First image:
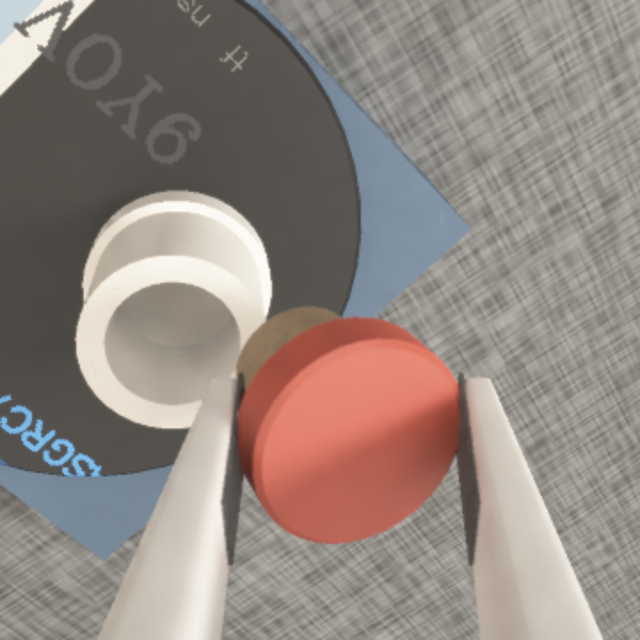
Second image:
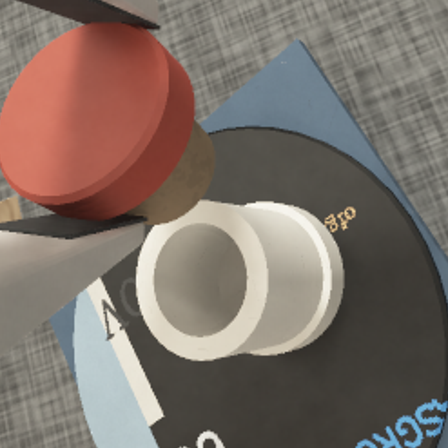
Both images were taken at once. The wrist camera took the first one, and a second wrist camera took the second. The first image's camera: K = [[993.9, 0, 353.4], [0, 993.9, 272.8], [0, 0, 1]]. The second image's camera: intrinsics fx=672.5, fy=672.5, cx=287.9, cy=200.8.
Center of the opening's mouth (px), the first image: (173, 344)
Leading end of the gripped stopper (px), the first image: (298, 368)
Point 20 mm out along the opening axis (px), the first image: (168, 396)
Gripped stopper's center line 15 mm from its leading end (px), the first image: (333, 409)
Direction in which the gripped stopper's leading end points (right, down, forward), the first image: [-0.40, -0.35, 0.85]
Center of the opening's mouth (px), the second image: (198, 279)
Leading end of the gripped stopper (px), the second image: (164, 171)
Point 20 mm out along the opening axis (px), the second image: (136, 281)
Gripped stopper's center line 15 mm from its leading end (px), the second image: (119, 137)
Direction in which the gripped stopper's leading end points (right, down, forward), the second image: [0.37, 0.36, 0.86]
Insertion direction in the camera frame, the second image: [0.46, 0.09, 0.88]
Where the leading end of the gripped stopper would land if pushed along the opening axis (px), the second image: (208, 180)
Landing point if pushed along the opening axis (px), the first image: (291, 332)

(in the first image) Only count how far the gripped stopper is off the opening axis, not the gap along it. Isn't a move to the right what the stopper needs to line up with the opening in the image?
No

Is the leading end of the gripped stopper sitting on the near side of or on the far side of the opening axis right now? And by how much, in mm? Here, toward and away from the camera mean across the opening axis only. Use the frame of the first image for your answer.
1.3 mm to the near side

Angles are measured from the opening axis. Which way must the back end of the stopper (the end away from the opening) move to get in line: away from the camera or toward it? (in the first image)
Toward it

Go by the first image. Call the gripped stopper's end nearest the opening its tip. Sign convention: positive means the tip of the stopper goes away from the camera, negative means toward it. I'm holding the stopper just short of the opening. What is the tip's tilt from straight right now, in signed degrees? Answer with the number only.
-1.8
